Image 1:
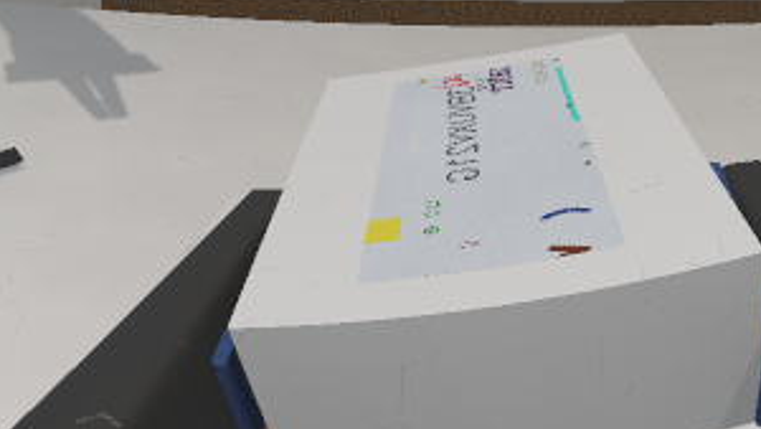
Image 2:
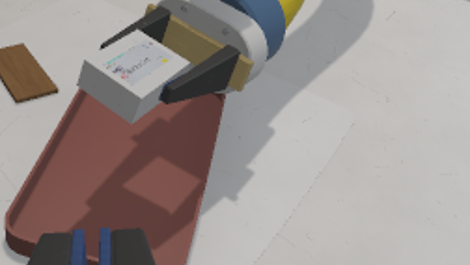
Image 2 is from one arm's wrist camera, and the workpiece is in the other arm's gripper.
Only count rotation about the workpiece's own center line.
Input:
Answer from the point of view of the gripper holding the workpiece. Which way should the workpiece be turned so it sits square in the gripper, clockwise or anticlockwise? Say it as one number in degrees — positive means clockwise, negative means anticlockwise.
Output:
+4
